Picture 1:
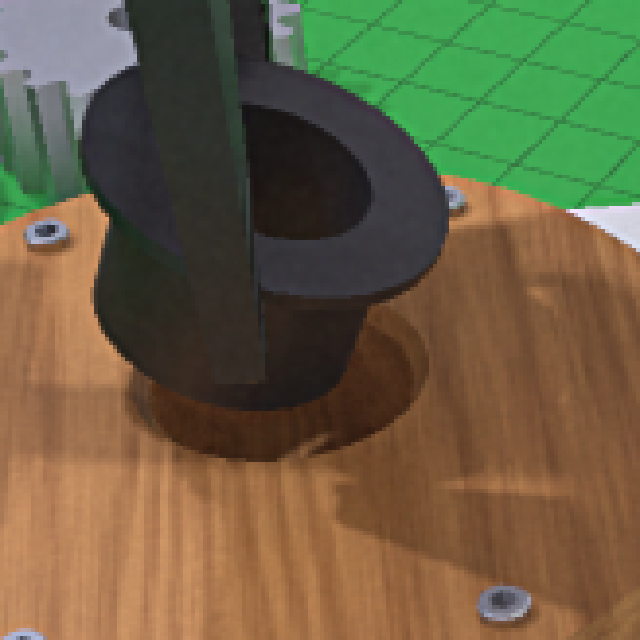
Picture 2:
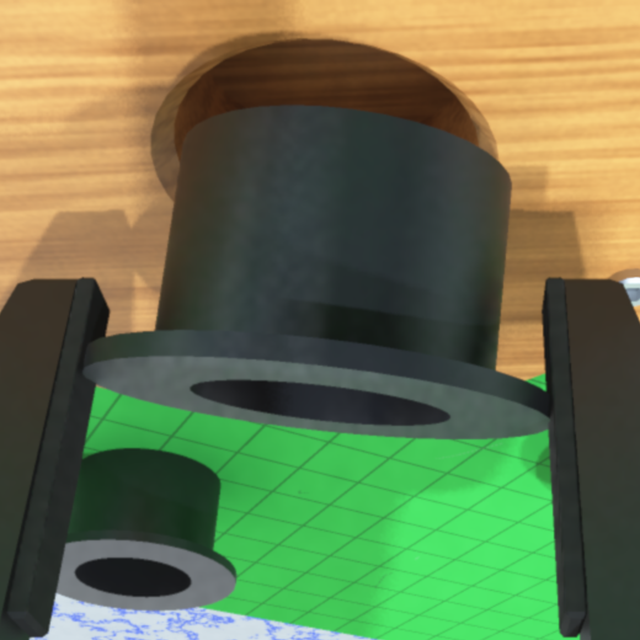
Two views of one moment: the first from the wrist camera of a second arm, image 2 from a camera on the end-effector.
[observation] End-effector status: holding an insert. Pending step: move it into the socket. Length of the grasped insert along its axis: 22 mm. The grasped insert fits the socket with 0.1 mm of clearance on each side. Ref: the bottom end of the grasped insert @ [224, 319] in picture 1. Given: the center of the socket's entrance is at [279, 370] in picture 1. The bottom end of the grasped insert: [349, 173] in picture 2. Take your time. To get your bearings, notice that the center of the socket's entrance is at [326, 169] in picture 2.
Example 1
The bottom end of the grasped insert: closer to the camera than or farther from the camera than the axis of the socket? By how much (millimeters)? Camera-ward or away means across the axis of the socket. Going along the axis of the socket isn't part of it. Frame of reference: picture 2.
closer, 6.3 mm

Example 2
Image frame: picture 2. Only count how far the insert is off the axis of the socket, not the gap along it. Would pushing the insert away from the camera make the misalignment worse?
No

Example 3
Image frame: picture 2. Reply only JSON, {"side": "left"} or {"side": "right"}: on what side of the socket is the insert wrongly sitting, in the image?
{"side": "right"}

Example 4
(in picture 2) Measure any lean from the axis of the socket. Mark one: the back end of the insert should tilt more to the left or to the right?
right

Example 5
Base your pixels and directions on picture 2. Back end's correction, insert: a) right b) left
a

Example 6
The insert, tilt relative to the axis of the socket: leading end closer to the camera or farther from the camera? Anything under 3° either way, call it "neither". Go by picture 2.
closer

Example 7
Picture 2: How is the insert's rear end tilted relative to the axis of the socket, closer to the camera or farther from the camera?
farther
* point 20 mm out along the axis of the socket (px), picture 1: [260, 224]
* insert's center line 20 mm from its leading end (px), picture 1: [265, 185]
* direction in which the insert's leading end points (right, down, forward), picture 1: [-0.33, 0.63, 0.70]
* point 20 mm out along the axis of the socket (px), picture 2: [314, 334]
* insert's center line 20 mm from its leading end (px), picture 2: [324, 381]
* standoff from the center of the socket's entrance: 5.7 mm
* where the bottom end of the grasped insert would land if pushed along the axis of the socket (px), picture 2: [351, 128]
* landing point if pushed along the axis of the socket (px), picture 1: [230, 359]

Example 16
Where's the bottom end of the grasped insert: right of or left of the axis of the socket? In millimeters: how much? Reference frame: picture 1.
left, 5.6 mm

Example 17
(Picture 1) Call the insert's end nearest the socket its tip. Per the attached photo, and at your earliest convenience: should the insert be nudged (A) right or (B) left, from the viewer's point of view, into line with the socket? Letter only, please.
A
